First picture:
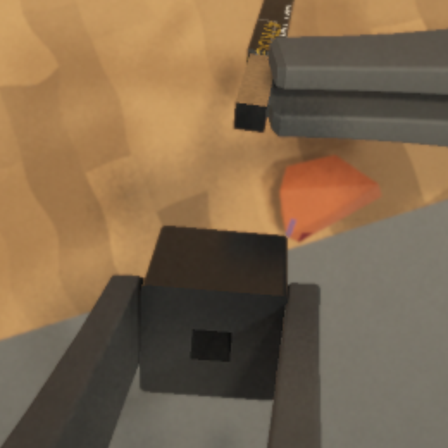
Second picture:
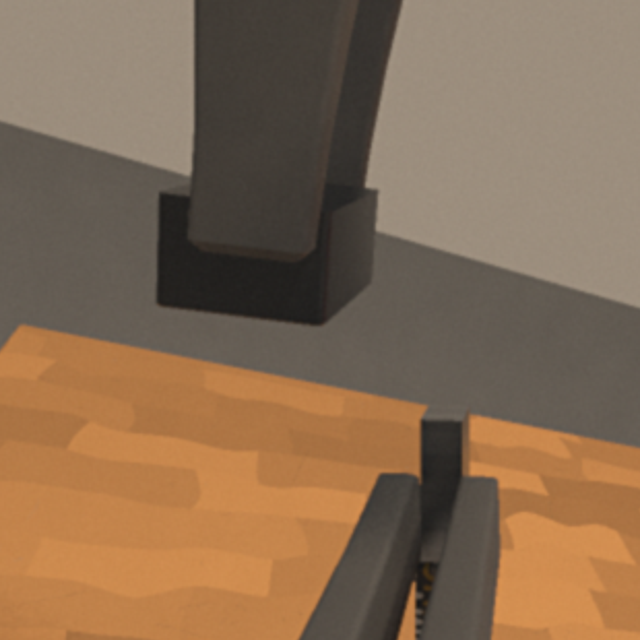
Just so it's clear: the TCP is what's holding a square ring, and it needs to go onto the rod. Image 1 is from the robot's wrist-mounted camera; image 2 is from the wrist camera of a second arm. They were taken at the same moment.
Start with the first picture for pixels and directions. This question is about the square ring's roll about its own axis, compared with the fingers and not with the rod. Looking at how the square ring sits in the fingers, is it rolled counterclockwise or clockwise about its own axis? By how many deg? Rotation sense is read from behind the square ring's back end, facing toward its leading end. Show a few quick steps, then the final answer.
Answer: Across its leading end, its midline runs from (159, 274) to (282, 284)
Square in the fingers, that would run from (159, 280) to (282, 279)
So it's rolled about 6° clockwise
Answer: Clockwise, 6°
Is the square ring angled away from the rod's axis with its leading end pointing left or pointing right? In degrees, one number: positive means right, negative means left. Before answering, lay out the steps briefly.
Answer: Leading end at (221, 279)
10 mm back along its center line: (214, 320)
If it were straight, that would be at (210, 324)
The difference has a component of 3.1 px right
At about 5.75 px/mm, that's 3.1 / 5.75 = 0.5 mm
Its back end leans asin(0.5 / 10) = 3° that way, so its leading end points left
Answer: -3
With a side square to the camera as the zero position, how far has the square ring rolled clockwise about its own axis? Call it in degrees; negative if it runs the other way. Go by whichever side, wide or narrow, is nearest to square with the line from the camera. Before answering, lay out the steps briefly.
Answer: Across its leading end, its midline runs from (159, 274) to (282, 284)
Square to the camera, that would run from (159, 272) to (281, 287)
So it's rolled about 3° counterclockwise
Answer: -3
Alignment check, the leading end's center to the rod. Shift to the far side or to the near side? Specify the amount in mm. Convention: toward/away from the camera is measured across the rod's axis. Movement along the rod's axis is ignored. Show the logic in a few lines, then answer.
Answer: The first picture: leading end at (221, 279), rod at (249, 117)
The second picture: leading end at (274, 293), rod at (445, 412)
Let g be the gap along the axis, d the offset away from the first picture's camera, and s the offset to the right in the first picture
s ≈ 1.9 mm
In the first picture it looks 30.9 mm out along the axis: 0.55 g + 0.84 d - 0.01 s = 30.9
In the second picture it looks 17.9 mm out along the axis: 0.93 g + 0.11 d - 0.34 s = 17.9
Solving: g = 16.9 mm, d = 25.7 mm
Answer: Near side, 25.7 mm
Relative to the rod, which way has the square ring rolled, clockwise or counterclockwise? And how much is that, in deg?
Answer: 0°
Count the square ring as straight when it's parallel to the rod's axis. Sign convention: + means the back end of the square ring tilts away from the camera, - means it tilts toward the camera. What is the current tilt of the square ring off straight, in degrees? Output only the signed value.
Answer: -6
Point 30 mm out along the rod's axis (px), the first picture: (222, 224)
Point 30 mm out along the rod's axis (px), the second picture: (445, 208)
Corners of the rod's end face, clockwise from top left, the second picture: (429, 404), (469, 405), (462, 420), (420, 419)
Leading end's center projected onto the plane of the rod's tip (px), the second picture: (276, 403)
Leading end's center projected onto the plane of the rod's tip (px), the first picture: (235, 219)
